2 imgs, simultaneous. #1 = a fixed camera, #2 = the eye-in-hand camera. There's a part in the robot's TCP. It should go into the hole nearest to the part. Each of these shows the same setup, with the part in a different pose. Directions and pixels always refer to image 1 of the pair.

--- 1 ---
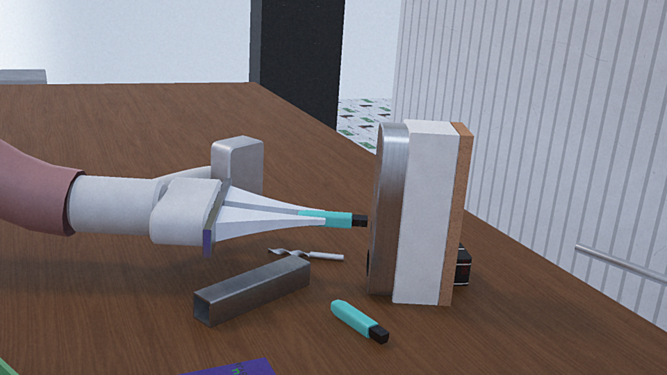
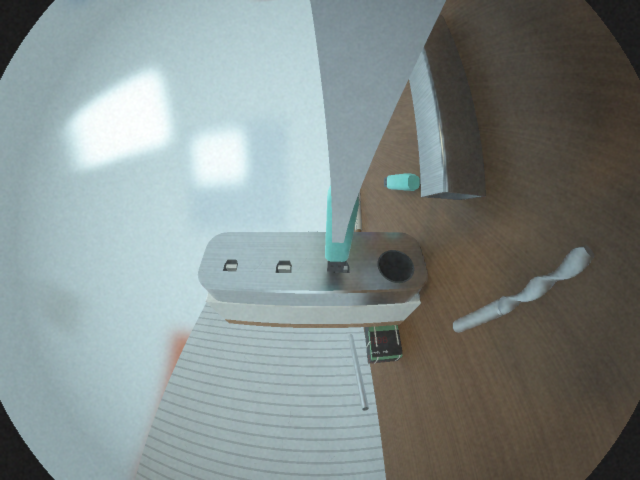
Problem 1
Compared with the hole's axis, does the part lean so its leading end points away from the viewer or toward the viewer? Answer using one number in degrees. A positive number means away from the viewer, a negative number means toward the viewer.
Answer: -2.6
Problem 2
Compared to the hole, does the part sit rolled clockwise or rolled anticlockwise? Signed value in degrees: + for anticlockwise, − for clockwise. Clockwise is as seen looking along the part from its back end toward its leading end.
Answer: -2.1
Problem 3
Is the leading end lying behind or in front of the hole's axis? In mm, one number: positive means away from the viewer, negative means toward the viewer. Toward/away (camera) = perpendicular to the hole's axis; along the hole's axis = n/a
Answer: 0
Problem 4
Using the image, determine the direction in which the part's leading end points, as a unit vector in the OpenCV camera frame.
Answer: [1.00, 0.07, -0.01]

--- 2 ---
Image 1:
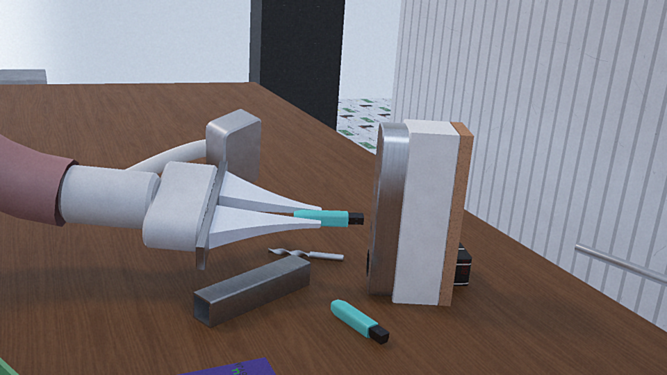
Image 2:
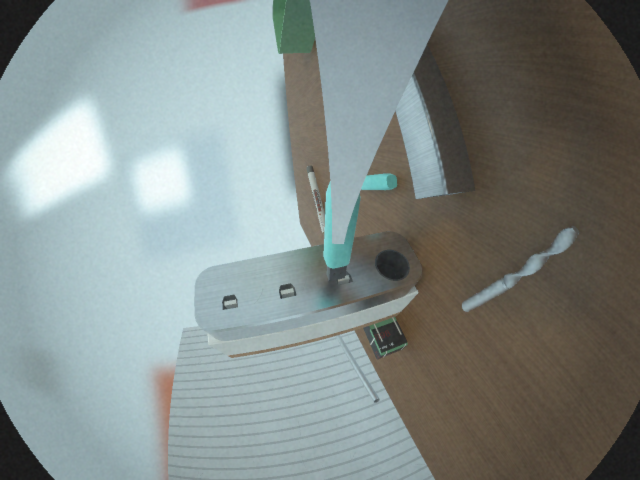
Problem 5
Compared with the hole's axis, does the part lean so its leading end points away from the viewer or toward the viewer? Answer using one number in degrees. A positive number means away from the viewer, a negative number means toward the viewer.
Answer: 4.4
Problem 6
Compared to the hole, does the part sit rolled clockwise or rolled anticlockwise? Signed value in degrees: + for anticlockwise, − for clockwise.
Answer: -1.1
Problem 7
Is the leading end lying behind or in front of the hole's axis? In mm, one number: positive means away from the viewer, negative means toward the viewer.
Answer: -2
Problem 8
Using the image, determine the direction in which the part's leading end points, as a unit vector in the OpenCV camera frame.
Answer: [0.99, 0.03, 0.11]

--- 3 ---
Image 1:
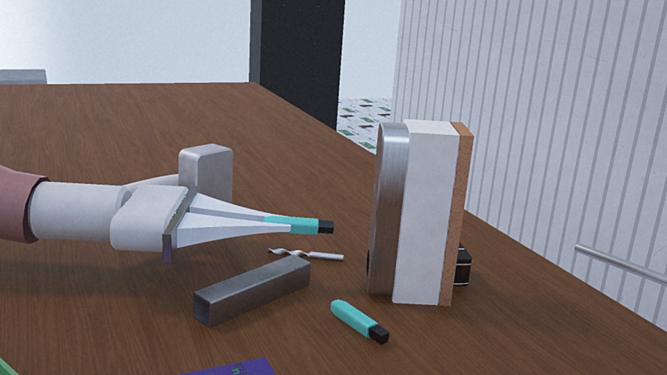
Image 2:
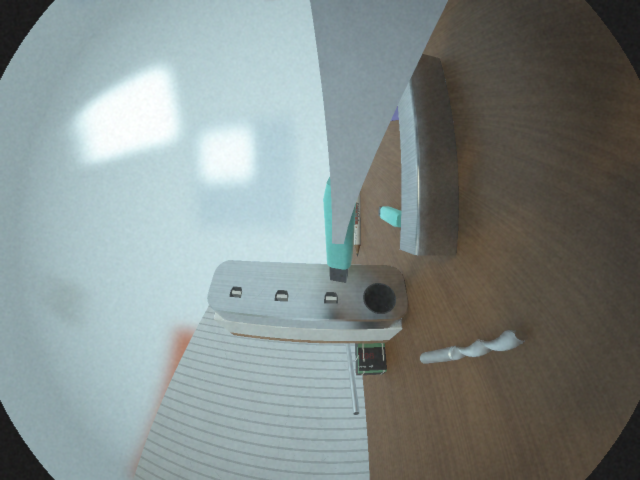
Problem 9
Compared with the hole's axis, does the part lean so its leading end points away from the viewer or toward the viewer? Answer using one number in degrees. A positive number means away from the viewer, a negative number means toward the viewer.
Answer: 7.1
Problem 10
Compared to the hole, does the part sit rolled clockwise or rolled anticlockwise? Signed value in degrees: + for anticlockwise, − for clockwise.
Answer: -12.9
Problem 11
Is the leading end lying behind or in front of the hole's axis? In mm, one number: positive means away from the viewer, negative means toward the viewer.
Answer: 2
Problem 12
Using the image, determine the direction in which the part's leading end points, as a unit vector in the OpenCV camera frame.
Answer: [0.98, 0.08, 0.15]

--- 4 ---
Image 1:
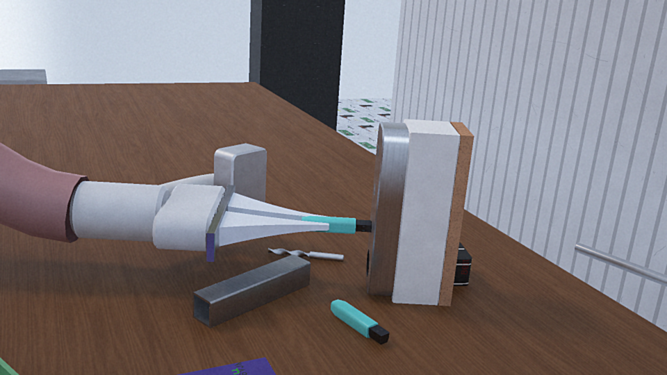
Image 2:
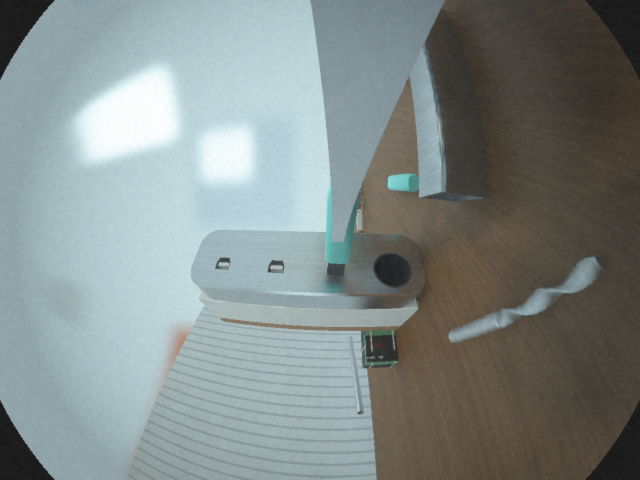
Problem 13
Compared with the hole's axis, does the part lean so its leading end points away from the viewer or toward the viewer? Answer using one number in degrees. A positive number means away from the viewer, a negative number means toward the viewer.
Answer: 0.0
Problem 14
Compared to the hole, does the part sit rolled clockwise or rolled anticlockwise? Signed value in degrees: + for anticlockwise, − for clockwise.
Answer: 0.0
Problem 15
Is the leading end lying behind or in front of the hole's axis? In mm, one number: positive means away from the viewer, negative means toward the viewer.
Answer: 0
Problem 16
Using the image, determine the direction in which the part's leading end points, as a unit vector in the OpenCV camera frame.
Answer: [1.00, 0.06, 0.03]

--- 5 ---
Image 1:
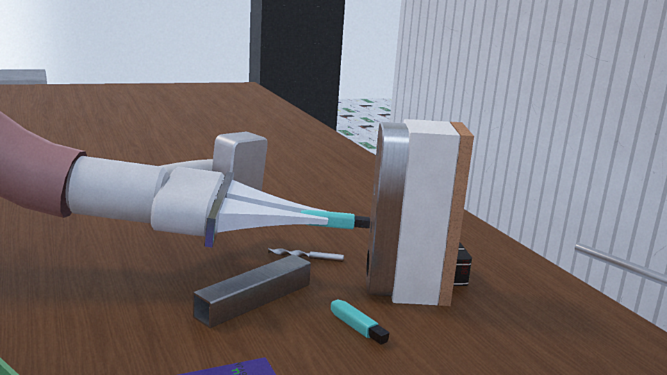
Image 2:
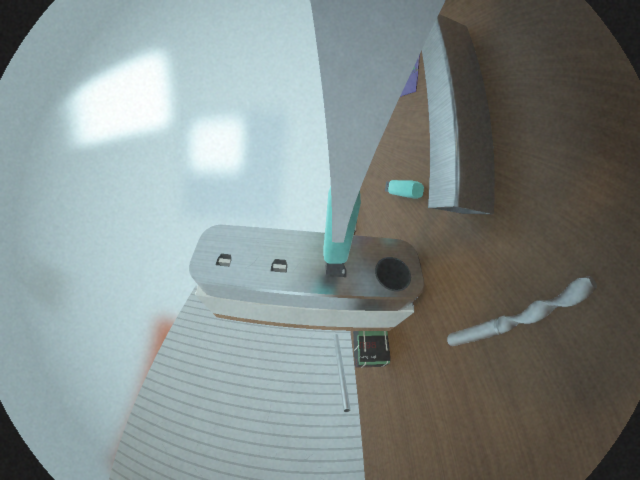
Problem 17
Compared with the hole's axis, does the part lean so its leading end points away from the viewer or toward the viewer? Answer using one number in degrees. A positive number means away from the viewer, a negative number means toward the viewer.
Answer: 1.8
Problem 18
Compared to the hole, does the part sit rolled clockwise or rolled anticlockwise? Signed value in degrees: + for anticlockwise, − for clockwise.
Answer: 5.8
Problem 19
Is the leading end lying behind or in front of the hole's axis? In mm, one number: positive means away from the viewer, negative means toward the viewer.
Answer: -1
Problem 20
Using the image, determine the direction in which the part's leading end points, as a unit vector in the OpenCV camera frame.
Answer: [0.99, 0.10, 0.06]
